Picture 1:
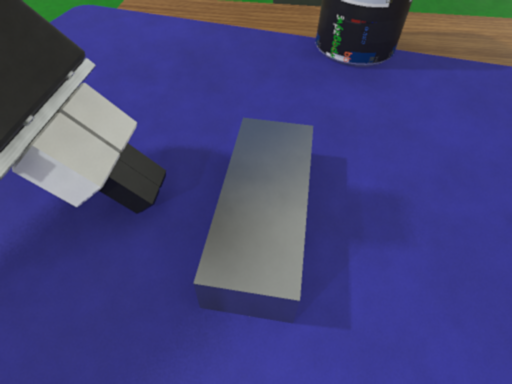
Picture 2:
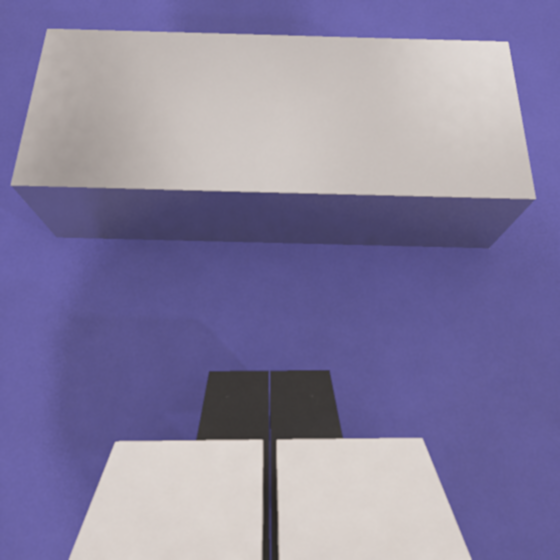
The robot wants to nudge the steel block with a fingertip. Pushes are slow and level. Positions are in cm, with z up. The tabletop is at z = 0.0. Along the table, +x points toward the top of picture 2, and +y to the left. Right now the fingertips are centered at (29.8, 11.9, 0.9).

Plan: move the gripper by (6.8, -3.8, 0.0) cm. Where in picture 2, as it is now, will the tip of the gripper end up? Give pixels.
(418, 132)

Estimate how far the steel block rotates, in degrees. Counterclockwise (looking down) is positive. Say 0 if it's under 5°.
29

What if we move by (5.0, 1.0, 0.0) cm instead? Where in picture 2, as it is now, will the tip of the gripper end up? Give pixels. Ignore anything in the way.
(228, 190)

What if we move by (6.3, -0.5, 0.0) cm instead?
(290, 146)

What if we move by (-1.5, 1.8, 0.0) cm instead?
(180, 469)

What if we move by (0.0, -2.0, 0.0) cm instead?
(363, 396)

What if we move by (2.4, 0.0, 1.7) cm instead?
(270, 261)
